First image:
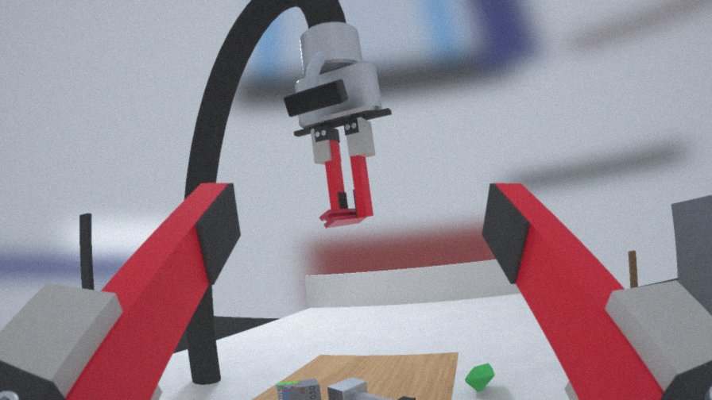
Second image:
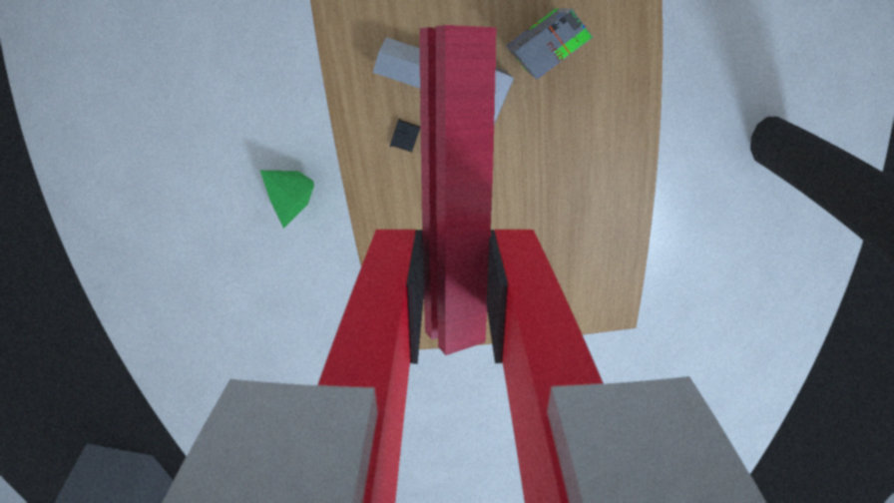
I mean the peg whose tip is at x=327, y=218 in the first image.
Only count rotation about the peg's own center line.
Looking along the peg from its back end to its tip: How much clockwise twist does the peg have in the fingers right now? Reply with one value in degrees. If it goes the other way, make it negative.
+28.3
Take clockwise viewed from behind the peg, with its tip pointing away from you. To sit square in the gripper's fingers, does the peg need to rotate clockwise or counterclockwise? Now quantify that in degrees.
counterclockwise, 28.3 deg
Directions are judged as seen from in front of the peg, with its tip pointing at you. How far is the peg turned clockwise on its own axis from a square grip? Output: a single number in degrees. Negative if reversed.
-28.3
